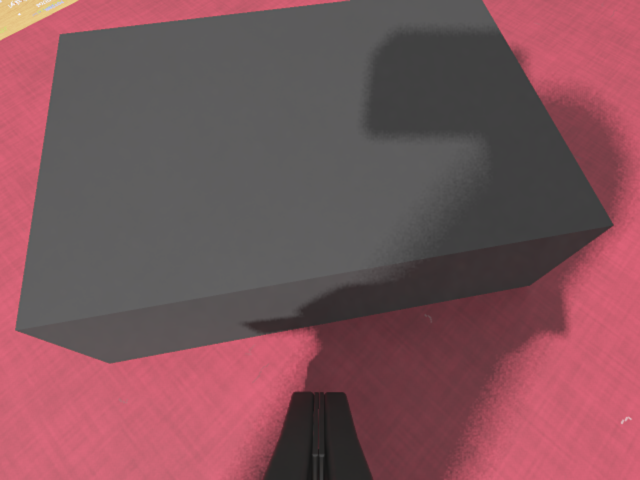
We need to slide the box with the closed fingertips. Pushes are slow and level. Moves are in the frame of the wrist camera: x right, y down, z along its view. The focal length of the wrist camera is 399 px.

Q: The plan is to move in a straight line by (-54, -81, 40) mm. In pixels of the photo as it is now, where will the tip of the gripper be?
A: (211, 218)

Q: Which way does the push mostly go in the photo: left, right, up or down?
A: up

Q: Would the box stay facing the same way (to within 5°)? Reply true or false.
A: false

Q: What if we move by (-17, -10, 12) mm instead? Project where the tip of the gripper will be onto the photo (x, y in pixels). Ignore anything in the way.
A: (280, 376)

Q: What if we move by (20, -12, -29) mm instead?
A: (380, 413)

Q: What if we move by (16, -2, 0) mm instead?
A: (358, 406)

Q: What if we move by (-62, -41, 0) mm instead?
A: (165, 311)

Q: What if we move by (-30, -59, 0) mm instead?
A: (244, 267)
